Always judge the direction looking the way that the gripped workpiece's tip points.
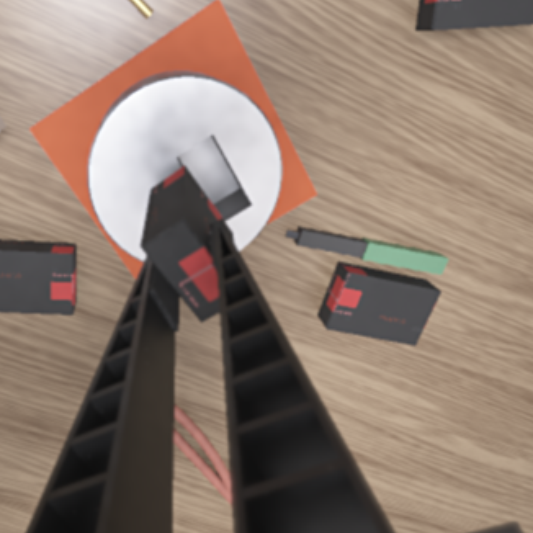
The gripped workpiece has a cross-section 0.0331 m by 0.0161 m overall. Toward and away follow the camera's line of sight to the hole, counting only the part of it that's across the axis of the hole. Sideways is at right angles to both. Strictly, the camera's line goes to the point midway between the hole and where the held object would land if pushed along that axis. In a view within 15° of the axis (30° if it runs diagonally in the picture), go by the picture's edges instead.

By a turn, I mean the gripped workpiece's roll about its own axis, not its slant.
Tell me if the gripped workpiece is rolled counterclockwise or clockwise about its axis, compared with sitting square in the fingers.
counterclockwise
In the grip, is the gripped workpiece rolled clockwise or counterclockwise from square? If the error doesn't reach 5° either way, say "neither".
counterclockwise
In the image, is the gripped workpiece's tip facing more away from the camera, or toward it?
away
